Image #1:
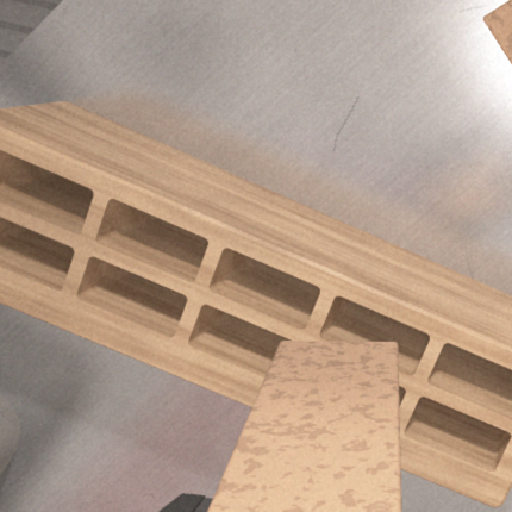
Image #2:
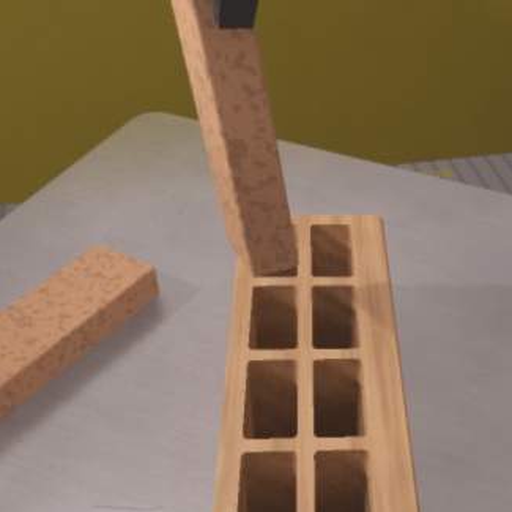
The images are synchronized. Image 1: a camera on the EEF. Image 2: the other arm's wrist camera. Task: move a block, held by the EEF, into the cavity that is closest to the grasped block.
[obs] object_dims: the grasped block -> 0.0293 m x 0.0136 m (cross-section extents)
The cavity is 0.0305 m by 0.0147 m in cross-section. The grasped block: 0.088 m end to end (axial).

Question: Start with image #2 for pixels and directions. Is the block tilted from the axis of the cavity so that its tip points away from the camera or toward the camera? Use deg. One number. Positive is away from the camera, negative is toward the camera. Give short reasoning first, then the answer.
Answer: If it were straight, the block would be seen about 54° from end-on
It's seen about 66° from end-on
Its back end leans 66 - 54 = 12° away from the camera, so its tip points toward the camera
Answer: -12

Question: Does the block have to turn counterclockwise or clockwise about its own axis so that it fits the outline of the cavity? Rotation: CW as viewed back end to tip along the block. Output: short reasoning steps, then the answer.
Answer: Across its tip, its midline runs from (241, 258) to (282, 247)
Matched to the cavity, that would run from (241, 255) to (283, 250)
So it's rolled about 19° counterclockwise
Answer: Clockwise

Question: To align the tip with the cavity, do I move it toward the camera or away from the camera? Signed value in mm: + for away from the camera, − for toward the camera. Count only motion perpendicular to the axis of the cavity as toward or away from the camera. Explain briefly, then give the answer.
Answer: Image #2: tip at (262, 253), cavity at (274, 316)
Image #1: tip at (338, 365), cavity at (374, 336)
Let g be the gap along the axis, d the offset away from image #2's camera, and s the offset to the right in image #2
s ≈ -2.3 mm
In image #2 it looks 18.0 mm out along the axis: 0.76 g + 0.65 d = 18.0
In image #1 it looks -3.7 mm across the axis (right is positive): 0.98 d + 0.22 s = -3.7
Solving: g = 26.5 mm, d = -3.3 mm
Answer: +3.3

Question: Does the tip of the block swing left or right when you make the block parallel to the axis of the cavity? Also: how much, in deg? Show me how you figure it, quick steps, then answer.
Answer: Tip at (262, 253)
50 mm back along its center line: (223, 70)
If it were straight, that would be at (250, 81)
The difference has a component of 27.1 px left
At about 4.15 px/mm, that's 27.1 / 4.15 = 6.5 mm
Its back end leans asin(6.5 / 50) = 7° that way, so its tip points right
Answer: Left, 7°

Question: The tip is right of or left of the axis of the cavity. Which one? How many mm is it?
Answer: Left, 2.3 mm
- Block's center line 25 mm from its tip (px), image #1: (330, 408)
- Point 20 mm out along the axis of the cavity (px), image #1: (355, 366)
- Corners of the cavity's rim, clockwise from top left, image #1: (335, 294), (431, 335), (413, 377), (318, 336)
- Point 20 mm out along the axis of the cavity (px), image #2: (271, 264)
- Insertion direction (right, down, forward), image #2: [-0.05, 0.71, 0.71]
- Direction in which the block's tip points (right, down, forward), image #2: [0.11, 0.82, 0.56]
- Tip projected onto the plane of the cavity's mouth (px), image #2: (267, 323)
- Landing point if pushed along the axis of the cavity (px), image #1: (366, 325)
